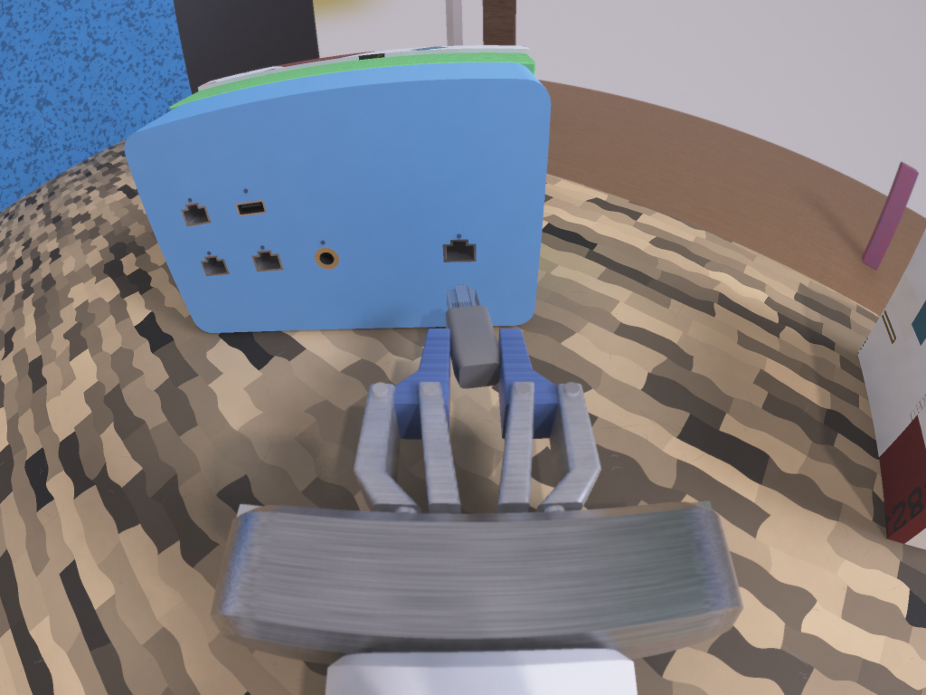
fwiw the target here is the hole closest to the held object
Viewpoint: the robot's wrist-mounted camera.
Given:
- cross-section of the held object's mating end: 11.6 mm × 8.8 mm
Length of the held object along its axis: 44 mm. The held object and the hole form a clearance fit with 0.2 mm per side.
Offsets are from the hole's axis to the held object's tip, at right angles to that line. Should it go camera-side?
Yes.

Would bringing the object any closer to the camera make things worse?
No

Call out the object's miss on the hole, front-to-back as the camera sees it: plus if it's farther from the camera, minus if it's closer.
+8 mm

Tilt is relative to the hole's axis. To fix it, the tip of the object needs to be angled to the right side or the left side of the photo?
It needs to be angled to the right side.

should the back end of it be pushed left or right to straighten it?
left

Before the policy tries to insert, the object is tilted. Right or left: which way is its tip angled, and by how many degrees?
Left, 8 degrees
